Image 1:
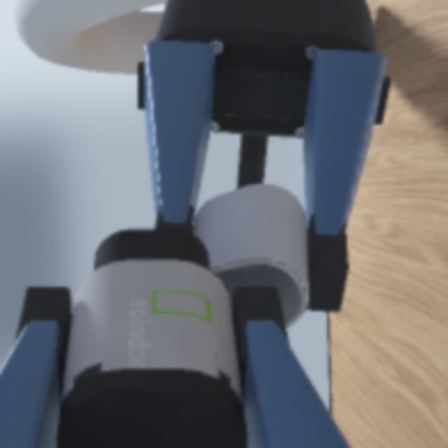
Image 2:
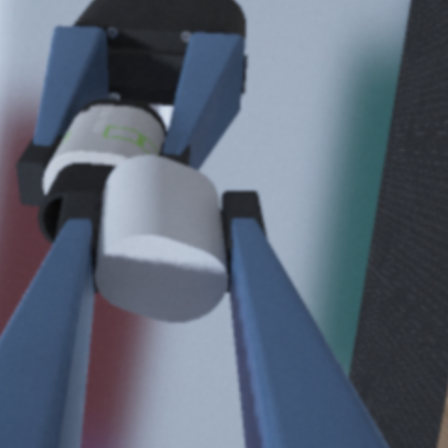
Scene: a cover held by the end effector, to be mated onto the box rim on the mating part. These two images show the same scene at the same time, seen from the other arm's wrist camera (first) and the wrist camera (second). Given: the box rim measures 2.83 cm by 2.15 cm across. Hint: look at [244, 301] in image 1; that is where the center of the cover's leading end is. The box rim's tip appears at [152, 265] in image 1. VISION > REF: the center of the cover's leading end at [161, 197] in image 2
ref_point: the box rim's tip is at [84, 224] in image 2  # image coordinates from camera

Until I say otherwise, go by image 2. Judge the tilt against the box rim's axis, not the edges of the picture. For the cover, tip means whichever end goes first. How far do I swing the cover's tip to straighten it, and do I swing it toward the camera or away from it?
2°, away from the camera
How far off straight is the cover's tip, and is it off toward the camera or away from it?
2°, toward the camera
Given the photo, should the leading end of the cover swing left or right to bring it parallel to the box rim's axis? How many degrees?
Right, 9 degrees
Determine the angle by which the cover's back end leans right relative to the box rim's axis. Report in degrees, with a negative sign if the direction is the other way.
9
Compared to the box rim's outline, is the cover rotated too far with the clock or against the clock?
with
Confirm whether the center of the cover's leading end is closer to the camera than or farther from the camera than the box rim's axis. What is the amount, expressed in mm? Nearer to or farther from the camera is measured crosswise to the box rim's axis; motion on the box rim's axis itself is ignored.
Closer, 19.3 mm
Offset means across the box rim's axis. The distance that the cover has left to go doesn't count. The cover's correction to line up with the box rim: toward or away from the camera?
Away
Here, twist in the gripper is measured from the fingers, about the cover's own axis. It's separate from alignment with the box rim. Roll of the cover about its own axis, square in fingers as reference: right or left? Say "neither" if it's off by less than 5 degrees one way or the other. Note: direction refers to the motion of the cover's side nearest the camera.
Right
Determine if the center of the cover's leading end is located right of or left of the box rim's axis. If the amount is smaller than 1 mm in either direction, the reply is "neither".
Right
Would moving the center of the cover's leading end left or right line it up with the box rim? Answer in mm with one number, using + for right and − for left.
-18.8
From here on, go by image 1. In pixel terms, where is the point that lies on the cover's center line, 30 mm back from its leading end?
[249, 233]
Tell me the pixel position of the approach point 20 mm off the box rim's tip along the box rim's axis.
[152, 223]
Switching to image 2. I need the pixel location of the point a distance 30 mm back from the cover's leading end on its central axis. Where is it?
[161, 269]
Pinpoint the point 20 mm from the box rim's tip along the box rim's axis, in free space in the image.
[67, 264]
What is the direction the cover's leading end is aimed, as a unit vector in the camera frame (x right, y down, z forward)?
[-0.01, -0.60, 0.80]
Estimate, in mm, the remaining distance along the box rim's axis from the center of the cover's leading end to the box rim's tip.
2.7 mm
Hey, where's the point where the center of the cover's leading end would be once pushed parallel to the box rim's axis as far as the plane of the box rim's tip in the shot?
[162, 192]
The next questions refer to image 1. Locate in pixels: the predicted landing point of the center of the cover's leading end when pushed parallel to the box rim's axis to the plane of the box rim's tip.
[245, 308]
